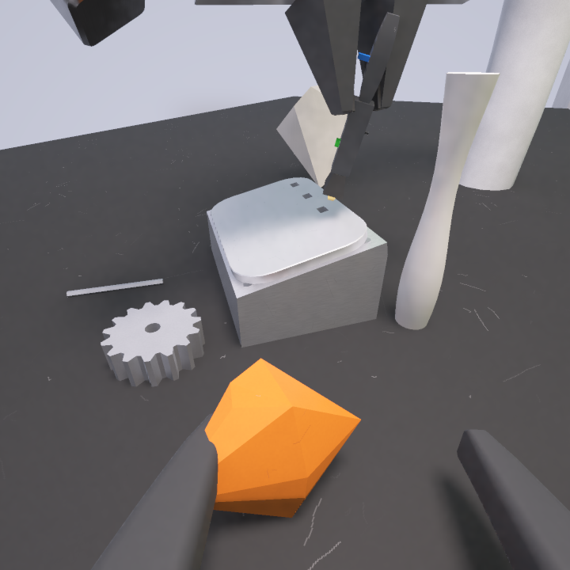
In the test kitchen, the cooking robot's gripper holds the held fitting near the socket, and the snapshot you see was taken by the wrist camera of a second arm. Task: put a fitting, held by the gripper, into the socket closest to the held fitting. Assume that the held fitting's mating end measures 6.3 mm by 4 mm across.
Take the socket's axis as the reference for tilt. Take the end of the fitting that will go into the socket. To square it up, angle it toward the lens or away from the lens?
Toward the lens
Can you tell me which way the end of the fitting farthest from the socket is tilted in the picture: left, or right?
Right
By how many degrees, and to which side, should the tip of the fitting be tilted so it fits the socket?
25° to the right
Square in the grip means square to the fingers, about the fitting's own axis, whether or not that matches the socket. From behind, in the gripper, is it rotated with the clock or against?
with
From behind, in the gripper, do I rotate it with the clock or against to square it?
against
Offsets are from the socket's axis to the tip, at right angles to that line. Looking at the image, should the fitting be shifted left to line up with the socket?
Yes
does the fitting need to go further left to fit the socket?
yes
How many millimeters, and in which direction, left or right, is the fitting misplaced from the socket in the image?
5.6 mm, right
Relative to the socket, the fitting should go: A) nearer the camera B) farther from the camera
B
